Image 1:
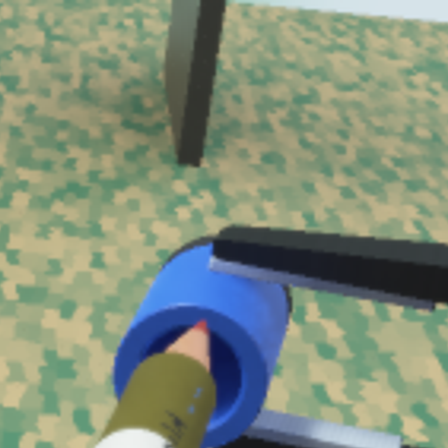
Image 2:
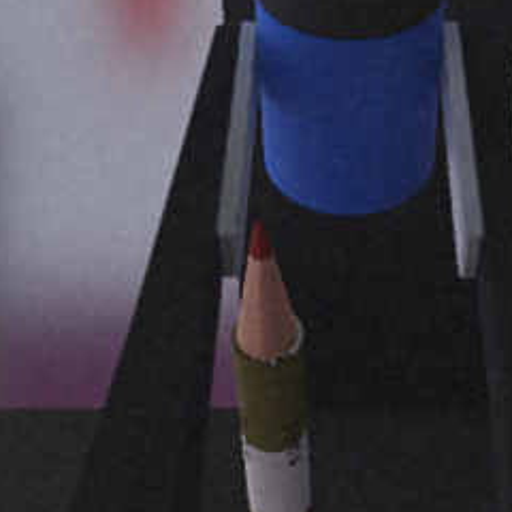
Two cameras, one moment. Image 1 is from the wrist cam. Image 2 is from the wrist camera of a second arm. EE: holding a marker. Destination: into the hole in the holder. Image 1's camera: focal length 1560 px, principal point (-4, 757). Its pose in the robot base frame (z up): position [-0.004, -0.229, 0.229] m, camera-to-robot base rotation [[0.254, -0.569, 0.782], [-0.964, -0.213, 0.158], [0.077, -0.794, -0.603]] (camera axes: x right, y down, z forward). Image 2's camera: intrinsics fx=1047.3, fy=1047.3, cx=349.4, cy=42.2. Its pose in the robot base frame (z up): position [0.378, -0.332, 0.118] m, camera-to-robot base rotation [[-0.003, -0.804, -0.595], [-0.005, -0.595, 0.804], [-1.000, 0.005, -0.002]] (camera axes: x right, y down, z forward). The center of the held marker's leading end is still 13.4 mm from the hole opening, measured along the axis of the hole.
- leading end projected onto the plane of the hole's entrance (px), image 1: (214, 298)
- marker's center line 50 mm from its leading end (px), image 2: (272, 397)
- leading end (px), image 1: (203, 324)
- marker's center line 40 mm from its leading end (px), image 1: (160, 420)

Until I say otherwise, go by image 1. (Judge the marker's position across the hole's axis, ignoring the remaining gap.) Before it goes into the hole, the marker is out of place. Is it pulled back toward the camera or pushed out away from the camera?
Pulled back
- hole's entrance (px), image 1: (189, 380)
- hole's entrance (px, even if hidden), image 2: (349, 155)
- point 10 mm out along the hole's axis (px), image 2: (349, 199)
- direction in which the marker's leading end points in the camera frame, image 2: [0.00, -0.80, -0.60]
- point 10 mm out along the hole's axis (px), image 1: (180, 401)
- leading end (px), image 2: (258, 221)
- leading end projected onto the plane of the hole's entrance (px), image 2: (255, 164)
